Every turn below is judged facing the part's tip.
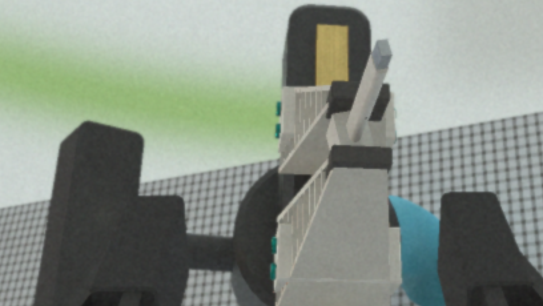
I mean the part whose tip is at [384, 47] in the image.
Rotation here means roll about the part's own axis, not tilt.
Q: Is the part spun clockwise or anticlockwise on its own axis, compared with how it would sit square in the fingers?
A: anticlockwise
